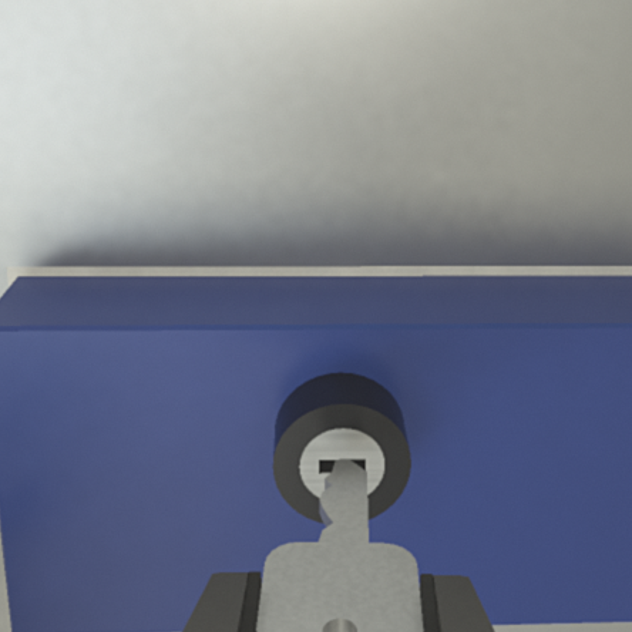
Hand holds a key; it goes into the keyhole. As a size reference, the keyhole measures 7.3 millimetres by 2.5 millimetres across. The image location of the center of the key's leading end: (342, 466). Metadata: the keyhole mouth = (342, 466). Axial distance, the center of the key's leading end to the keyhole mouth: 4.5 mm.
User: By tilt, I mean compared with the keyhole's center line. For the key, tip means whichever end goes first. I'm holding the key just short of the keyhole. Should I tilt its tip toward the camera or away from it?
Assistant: Away from the camera.

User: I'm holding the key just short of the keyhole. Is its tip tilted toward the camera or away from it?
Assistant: Toward the camera.

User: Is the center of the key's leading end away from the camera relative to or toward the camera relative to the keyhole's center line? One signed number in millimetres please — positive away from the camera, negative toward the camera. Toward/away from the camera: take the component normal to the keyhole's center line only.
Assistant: -3

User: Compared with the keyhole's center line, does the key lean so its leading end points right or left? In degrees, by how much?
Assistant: 3° right

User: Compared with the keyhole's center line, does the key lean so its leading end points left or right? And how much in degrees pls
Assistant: 3° right
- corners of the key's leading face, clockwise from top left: (335, 459), (350, 459), (349, 472), (335, 472)
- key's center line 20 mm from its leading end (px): (341, 557)
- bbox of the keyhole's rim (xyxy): [318, 458, 366, 473]
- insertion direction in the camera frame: [-0.05, -0.30, 0.95]
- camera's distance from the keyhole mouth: 15.0 cm
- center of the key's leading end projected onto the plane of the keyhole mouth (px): (341, 450)
